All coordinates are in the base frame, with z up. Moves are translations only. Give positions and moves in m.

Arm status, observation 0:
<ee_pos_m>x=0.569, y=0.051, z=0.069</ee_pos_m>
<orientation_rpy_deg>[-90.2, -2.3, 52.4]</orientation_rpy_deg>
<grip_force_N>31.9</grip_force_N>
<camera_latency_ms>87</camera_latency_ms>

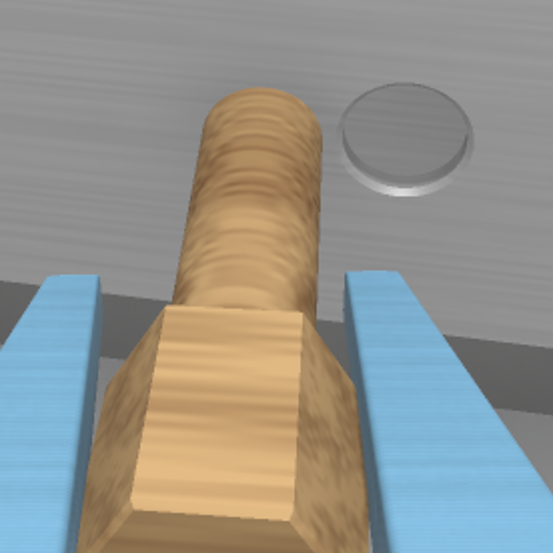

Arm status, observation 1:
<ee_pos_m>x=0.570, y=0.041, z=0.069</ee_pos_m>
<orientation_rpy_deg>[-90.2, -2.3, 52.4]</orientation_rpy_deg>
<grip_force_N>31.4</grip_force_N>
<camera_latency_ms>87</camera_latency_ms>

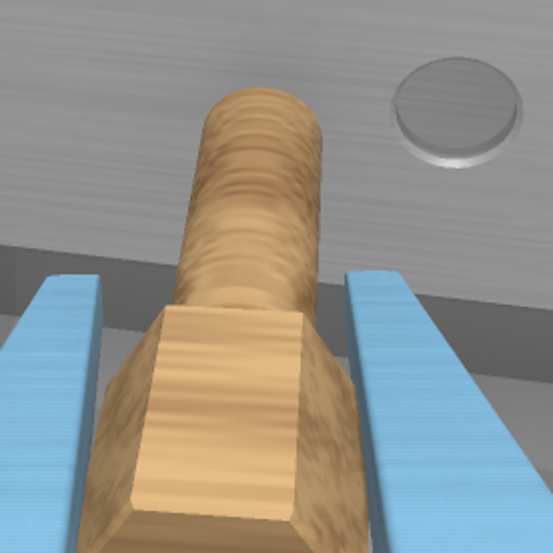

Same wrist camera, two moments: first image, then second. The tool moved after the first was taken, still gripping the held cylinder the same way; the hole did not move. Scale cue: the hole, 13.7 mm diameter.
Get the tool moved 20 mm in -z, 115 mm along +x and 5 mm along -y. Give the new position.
x=0.685, y=0.036, z=0.049

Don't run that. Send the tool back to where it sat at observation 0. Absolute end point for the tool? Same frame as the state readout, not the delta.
x=0.569, y=0.051, z=0.069
